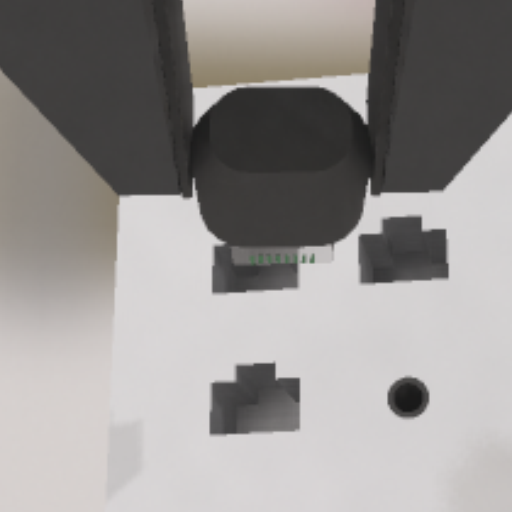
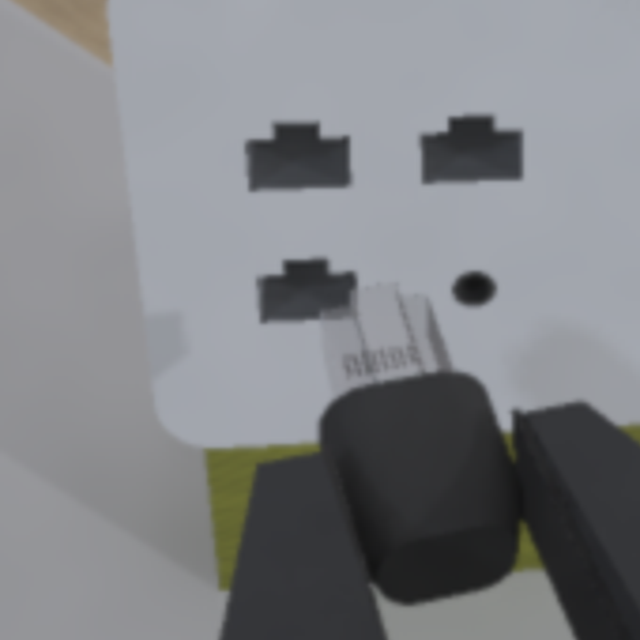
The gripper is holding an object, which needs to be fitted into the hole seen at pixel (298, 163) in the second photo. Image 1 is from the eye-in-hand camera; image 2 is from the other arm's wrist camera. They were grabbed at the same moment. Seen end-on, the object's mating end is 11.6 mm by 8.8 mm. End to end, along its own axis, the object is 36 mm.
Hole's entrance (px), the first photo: [255, 266]
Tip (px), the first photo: [282, 237]
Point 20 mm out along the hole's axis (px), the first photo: [221, 217]
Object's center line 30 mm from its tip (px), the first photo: [281, 149]
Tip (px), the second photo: [374, 324]
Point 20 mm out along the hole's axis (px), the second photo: [292, 263]
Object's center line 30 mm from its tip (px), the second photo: [435, 523]
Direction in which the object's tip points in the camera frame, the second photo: [-0.30, -0.51, 0.81]
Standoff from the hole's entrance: 25 mm
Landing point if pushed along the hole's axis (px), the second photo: [374, 196]
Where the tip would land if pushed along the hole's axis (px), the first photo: [318, 297]
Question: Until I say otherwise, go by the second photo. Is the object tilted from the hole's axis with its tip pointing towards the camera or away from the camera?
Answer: Towards
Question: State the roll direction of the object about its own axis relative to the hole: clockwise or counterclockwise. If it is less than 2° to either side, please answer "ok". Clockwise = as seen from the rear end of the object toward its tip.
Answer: ok
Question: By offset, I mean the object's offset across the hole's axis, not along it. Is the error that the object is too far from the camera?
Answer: Yes
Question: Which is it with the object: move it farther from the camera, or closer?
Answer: Move it closer to the camera, 4 mm.
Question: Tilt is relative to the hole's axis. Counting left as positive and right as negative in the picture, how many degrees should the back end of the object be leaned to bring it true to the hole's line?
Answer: 11.2°
